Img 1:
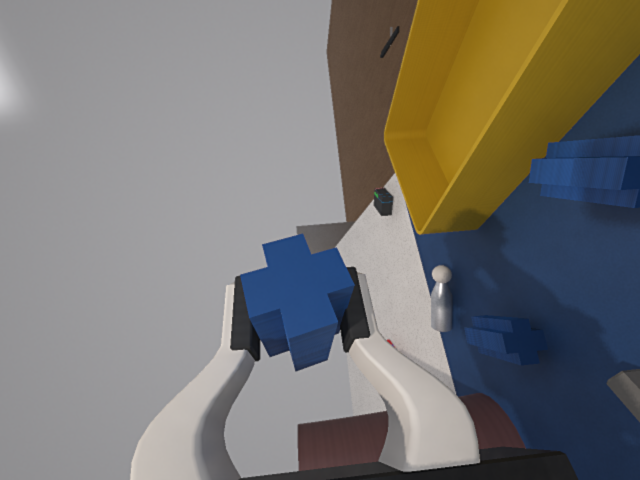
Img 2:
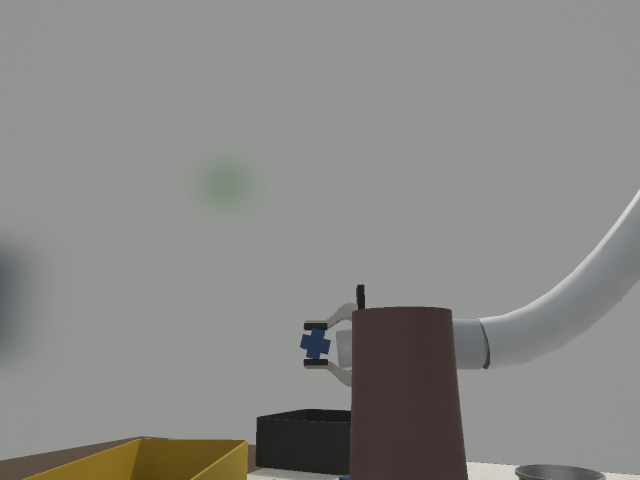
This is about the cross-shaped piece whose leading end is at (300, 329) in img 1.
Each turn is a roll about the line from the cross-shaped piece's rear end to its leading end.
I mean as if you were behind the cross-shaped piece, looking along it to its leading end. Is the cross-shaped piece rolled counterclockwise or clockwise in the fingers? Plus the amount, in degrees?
13.2 degrees counterclockwise
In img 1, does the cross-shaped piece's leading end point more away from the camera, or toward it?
Away
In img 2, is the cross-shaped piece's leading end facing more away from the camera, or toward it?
Toward
